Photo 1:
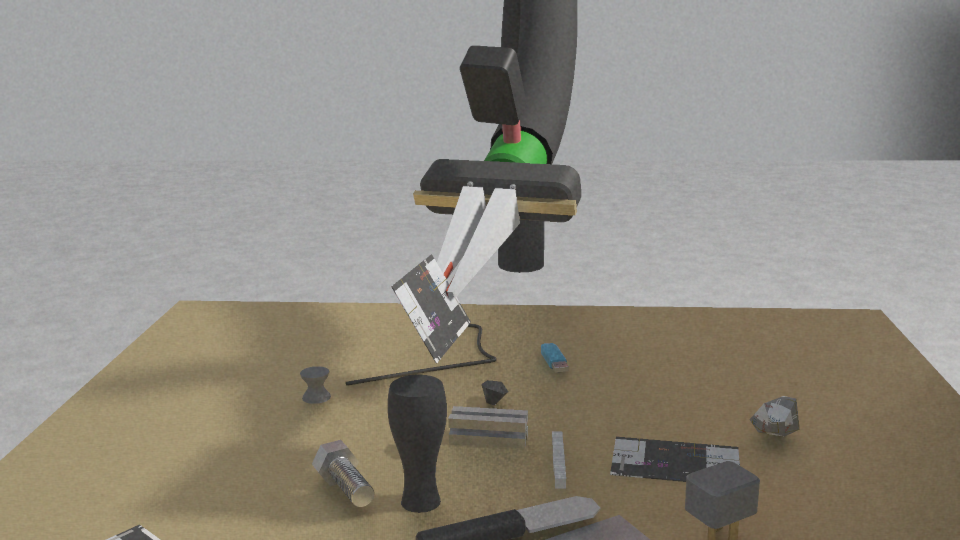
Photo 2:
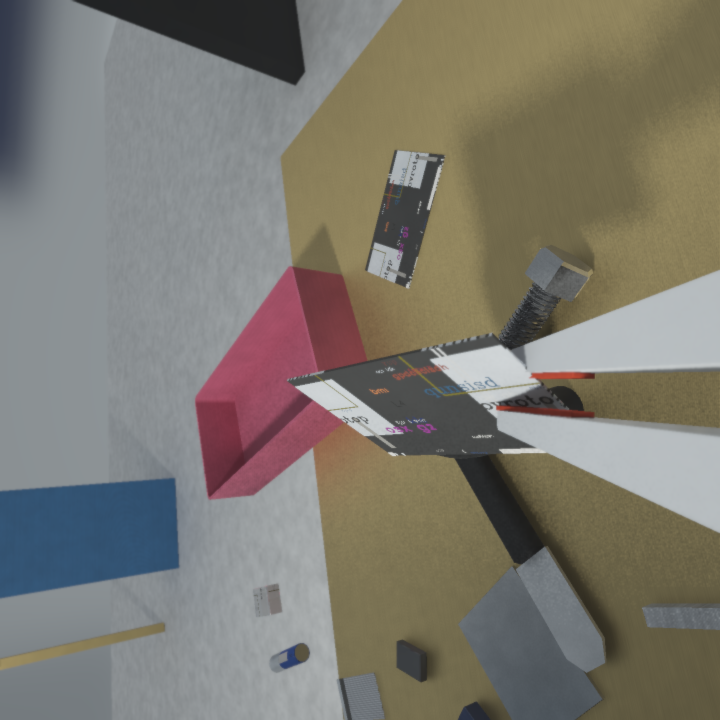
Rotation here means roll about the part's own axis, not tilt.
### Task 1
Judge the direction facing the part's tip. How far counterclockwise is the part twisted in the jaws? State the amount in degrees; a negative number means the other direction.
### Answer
30.5
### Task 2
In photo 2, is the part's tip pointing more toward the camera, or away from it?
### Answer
away
